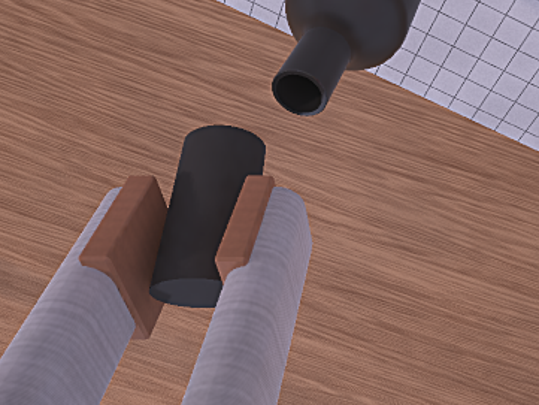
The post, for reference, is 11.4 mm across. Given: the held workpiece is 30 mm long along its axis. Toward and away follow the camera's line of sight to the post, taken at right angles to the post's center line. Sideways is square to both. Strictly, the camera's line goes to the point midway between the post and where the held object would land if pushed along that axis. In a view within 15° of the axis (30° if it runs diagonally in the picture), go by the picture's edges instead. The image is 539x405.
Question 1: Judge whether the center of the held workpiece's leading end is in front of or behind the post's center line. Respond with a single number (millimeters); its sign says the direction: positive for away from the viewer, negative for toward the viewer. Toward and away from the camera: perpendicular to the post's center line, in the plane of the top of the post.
18.4

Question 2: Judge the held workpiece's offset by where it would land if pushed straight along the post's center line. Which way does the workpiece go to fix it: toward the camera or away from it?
Toward the camera, 18.4 mm.

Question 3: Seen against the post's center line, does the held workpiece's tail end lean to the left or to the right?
right

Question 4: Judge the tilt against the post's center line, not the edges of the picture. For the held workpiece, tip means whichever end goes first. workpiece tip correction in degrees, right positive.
20

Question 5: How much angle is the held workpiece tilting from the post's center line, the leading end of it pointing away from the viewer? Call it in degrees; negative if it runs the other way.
-7

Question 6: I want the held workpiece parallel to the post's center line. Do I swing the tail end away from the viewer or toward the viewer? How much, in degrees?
toward, 7 degrees
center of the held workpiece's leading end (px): (225, 145)
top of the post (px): (299, 94)
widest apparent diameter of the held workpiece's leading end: 82 px
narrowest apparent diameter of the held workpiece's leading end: 40 px
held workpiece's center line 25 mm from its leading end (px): (203, 267)
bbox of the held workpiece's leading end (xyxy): [184, 124, 266, 164]
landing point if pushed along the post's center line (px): (236, 130)
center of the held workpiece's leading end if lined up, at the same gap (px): (290, 108)
